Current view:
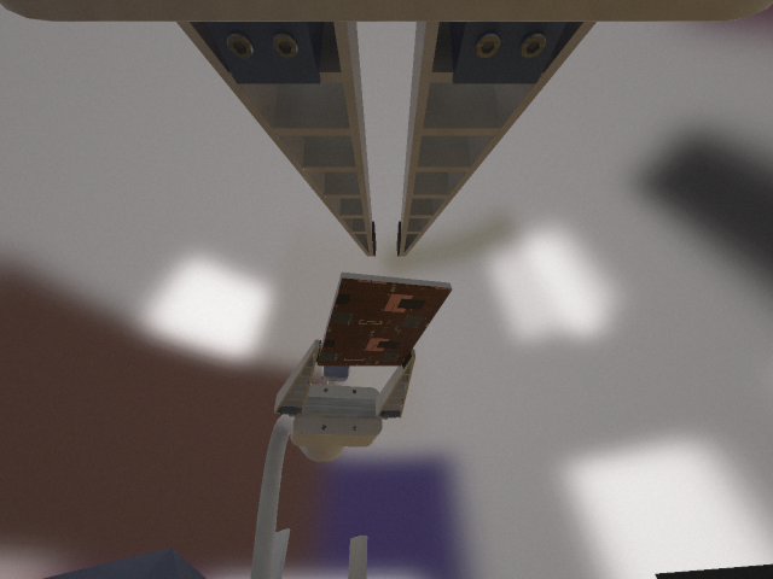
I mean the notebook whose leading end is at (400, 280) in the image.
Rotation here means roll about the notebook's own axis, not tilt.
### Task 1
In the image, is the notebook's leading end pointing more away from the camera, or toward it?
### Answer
toward
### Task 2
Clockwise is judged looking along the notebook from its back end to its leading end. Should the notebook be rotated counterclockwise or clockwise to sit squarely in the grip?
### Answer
counterclockwise
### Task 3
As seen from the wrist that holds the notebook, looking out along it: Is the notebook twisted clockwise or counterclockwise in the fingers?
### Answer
clockwise
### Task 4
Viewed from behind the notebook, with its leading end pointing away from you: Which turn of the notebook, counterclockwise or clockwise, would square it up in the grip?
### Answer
counterclockwise
